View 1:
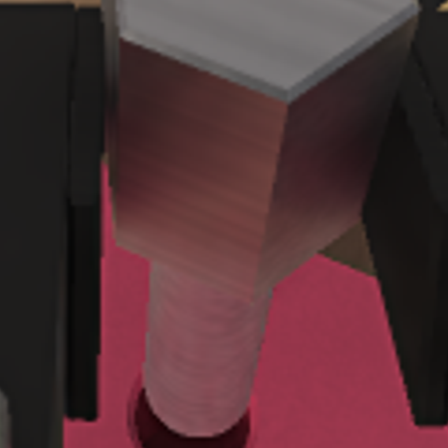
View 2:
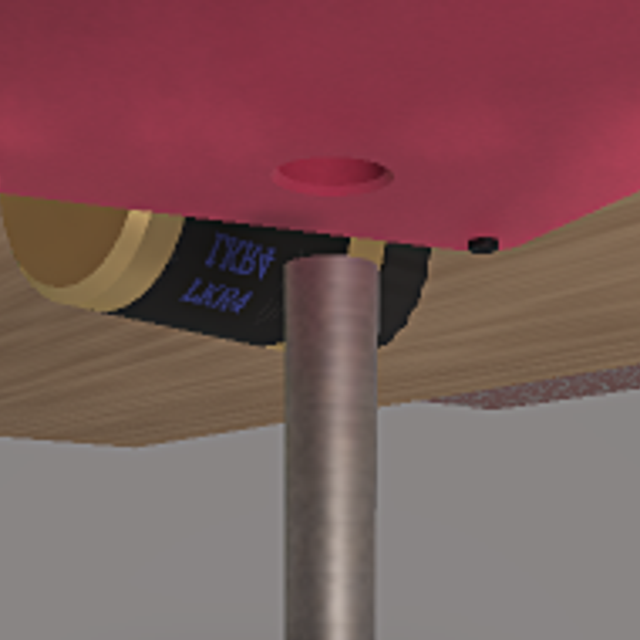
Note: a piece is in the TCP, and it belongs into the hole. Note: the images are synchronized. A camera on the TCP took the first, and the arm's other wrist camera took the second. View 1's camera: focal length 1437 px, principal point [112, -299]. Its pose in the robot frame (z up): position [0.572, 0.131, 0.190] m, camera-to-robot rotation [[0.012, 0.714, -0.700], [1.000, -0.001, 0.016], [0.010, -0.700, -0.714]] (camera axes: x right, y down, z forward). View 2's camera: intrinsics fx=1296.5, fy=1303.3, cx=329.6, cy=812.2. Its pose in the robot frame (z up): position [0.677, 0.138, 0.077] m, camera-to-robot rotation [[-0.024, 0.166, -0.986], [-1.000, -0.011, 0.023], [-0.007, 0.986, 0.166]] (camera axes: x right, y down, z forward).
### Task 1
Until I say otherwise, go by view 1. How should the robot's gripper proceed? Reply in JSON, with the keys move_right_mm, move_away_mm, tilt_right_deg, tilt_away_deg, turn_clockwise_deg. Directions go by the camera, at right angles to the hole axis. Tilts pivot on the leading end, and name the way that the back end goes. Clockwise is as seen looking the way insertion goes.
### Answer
{"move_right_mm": 0.0, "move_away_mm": -0.3, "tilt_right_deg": 0, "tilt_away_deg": 0, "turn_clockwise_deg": 0}
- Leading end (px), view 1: [197, 379]
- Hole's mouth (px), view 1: [192, 415]
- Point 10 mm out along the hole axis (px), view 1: [198, 380]
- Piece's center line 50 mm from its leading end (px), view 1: [230, 136]
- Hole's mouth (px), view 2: [332, 177]
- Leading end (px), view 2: [331, 267]
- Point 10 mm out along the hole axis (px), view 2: [331, 271]
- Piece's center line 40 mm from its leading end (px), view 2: [330, 622]
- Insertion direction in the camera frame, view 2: [0.01, -0.99, -0.17]
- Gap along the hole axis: 9.5 mm
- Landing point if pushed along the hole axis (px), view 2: [331, 178]
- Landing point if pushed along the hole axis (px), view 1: [193, 412]

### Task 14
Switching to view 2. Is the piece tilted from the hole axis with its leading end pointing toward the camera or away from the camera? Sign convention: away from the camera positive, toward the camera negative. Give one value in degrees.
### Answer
0
